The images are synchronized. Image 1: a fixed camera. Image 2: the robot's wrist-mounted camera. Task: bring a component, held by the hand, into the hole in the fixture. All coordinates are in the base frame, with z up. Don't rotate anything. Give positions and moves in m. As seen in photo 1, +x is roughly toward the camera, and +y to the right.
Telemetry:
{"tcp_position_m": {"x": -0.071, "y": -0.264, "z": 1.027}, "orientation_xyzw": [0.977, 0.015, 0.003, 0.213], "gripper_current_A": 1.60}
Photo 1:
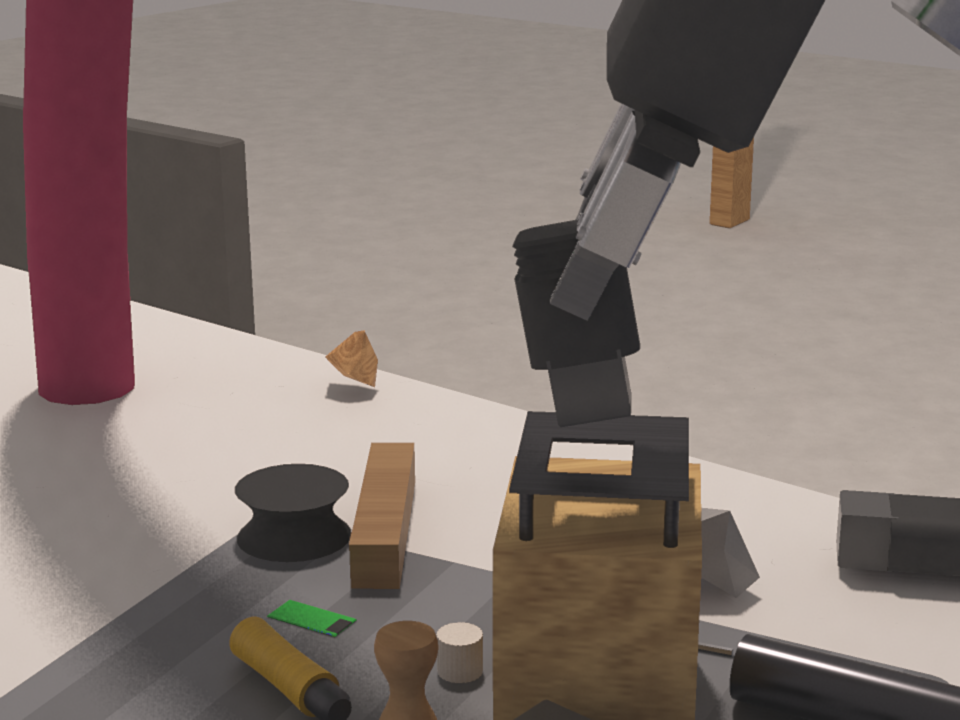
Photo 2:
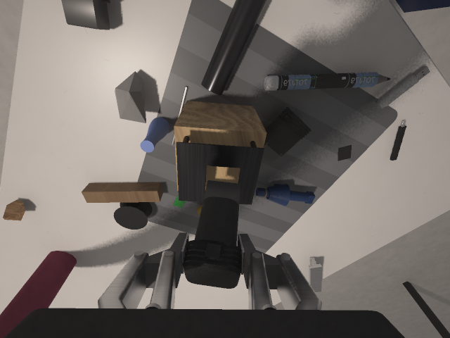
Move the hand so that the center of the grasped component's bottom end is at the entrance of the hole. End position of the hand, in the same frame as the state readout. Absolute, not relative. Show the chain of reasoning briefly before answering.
Now at {"x": -0.071, "y": -0.264, "z": 1.027}
Move by {"x": -0.001, "y": -0.002, "z": -0.017}
x: -0.071 - 0.001 = -0.072
y: -0.264 - 0.002 = -0.266
z: 1.027 - 0.017 = 1.010
Answer: {"x": -0.072, "y": -0.266, "z": 1.010}

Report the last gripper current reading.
1.60 A
